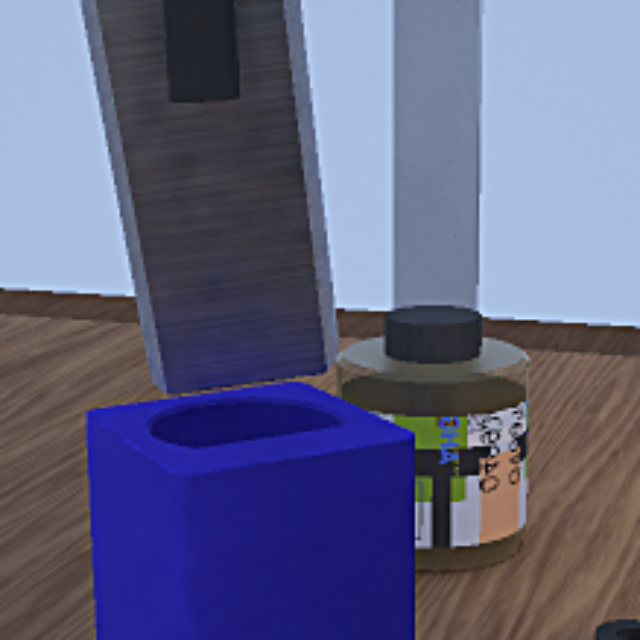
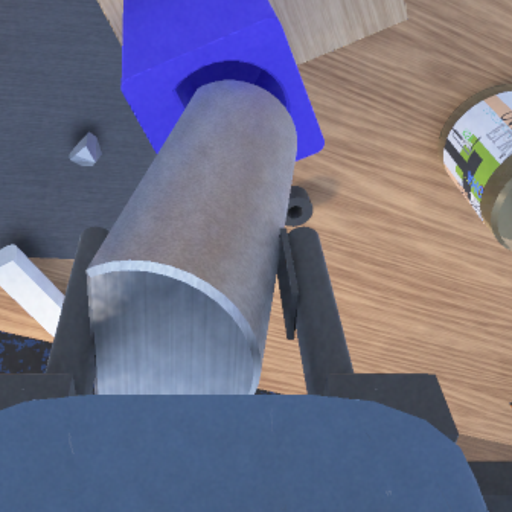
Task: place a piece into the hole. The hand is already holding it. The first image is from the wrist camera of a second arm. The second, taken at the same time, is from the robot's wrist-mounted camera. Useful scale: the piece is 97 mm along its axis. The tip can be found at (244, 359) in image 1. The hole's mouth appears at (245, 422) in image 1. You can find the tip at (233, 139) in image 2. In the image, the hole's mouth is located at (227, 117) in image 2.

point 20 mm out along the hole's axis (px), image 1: (243, 330)
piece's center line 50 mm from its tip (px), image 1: (211, 139)
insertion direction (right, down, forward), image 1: [0.01, 0.97, 0.26]
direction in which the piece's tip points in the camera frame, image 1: [0.11, 0.84, 0.54]
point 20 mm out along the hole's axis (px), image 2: (235, 150)
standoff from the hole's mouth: 13.8 mm
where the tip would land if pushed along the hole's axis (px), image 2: (227, 118)
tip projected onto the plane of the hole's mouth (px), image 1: (246, 422)
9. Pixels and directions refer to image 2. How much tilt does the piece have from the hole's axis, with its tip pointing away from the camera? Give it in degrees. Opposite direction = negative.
11
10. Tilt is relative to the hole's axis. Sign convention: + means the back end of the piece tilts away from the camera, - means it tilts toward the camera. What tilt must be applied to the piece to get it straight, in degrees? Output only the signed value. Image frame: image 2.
+11
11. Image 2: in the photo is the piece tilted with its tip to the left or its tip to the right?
right
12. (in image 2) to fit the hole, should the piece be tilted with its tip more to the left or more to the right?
left
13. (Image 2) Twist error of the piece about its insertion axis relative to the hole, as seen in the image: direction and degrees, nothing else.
clockwise 24°
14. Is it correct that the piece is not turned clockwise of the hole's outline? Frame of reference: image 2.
No
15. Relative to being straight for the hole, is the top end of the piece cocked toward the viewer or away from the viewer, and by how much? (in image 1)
Toward the viewer, 17°
